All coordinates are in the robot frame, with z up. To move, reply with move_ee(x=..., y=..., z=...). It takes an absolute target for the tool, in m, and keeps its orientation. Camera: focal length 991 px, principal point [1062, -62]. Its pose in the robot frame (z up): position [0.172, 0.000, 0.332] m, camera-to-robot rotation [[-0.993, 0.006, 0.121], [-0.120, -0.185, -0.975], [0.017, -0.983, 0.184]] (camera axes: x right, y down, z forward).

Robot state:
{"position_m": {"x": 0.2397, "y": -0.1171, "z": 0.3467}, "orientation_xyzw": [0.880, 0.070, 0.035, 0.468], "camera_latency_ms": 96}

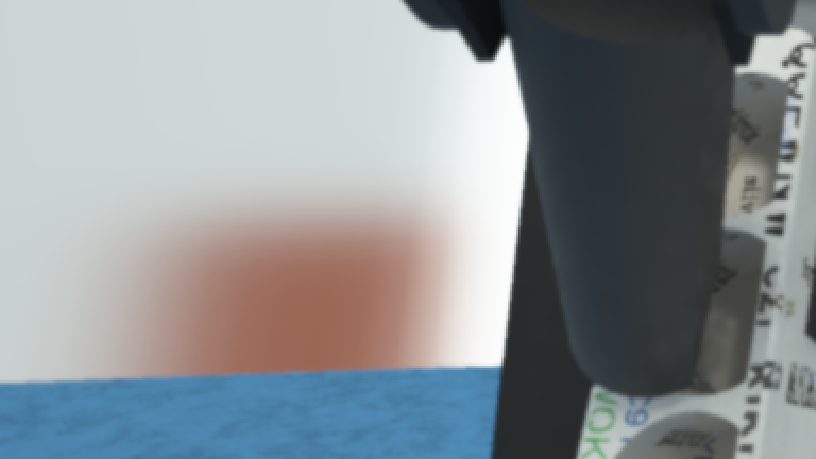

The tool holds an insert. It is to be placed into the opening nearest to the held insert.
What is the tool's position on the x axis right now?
0.2397 m
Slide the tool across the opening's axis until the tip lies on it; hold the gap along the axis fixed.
move_ee(x=0.2317, y=-0.1184, z=0.3484)
